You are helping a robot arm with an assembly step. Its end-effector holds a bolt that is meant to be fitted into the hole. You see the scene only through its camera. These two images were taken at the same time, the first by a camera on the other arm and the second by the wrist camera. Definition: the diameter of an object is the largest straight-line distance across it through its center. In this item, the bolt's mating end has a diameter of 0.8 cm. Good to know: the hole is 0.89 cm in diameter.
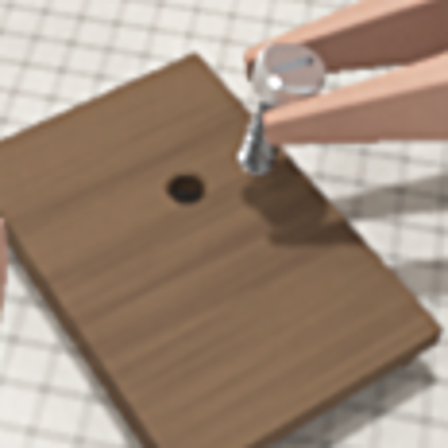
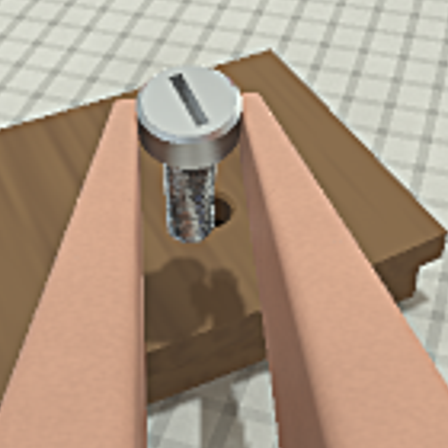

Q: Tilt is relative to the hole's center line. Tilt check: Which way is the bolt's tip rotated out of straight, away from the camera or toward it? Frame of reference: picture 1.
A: The tip is rotated 4° toward the camera.

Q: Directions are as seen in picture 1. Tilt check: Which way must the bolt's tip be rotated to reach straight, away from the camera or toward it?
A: The tip must be rotated 4° away from the camera.

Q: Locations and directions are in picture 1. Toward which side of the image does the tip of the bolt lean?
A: Left

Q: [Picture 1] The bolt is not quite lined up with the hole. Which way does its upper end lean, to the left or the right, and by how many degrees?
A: To the right, 11°
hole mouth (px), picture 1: x=186, y=187
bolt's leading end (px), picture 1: x=255, y=162
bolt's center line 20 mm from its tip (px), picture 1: x=278, y=101
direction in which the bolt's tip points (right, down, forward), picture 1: [-0.21, 0.70, 0.69]
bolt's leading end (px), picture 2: x=190, y=224
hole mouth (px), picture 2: x=207, y=208
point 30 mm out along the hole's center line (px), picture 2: x=204, y=77
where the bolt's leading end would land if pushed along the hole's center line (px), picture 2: x=191, y=267
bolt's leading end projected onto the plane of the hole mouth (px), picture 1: x=251, y=191

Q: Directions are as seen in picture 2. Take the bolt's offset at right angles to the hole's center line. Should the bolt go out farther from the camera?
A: Yes

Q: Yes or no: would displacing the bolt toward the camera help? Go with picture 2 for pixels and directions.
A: No
